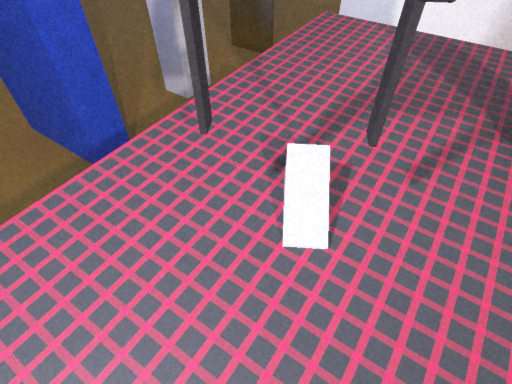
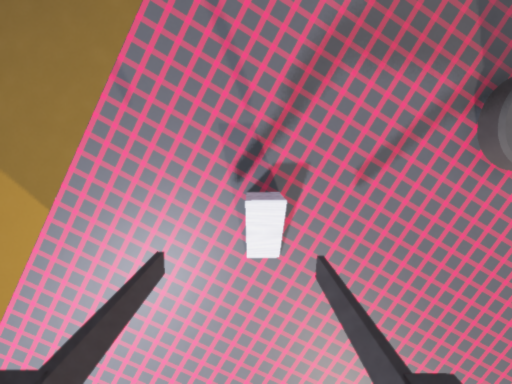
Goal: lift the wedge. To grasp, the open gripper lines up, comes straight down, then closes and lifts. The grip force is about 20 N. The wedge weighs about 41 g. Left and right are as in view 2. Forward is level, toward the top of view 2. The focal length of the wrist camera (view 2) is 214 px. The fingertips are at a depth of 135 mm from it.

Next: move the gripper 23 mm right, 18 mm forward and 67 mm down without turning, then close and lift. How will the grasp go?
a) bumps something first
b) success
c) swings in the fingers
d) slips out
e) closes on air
b

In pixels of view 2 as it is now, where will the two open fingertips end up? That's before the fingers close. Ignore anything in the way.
[217, 209] and [319, 212]
